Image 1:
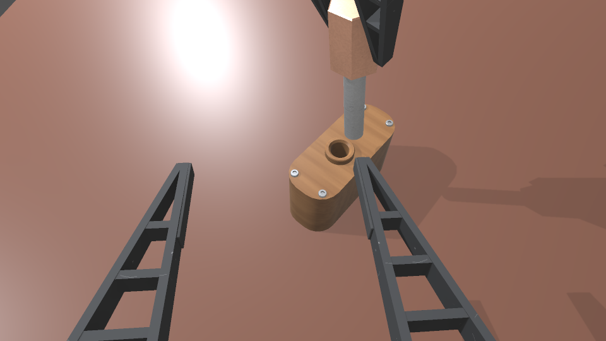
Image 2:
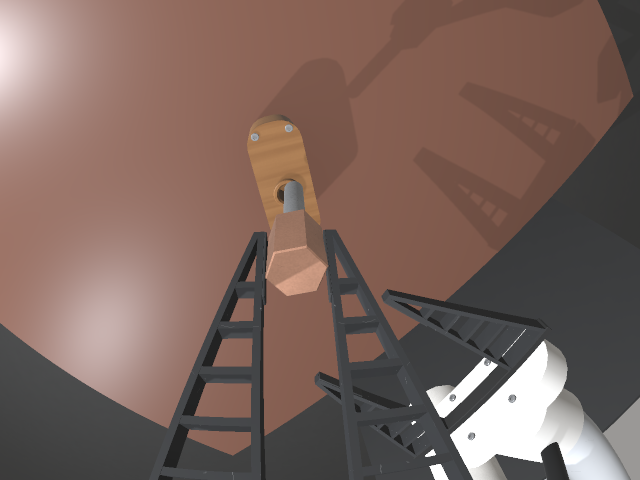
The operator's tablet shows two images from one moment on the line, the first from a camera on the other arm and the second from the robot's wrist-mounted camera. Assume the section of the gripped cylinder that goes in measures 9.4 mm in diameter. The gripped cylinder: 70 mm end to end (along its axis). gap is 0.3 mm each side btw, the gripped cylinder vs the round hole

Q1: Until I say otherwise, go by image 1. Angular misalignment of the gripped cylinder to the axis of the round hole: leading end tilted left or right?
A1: right

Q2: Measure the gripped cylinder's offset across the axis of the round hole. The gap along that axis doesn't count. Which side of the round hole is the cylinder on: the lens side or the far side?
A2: the far side

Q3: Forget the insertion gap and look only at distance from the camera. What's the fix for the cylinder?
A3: Move it toward the camera.

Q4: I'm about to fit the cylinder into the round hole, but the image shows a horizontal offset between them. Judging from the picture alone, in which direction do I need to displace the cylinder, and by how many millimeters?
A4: Left, 5 mm.

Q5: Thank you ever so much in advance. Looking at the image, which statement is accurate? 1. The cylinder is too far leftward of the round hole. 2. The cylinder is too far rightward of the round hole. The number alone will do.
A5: 2
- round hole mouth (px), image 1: (340, 148)
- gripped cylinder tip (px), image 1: (353, 132)
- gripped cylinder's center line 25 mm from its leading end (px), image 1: (354, 96)
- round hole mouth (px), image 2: (288, 194)
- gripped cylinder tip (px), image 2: (293, 189)
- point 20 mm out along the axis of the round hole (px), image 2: (291, 207)
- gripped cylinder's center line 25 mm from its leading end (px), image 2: (294, 211)
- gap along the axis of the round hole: 11 mm
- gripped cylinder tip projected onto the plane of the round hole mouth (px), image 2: (291, 183)
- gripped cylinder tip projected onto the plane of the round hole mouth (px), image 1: (351, 146)
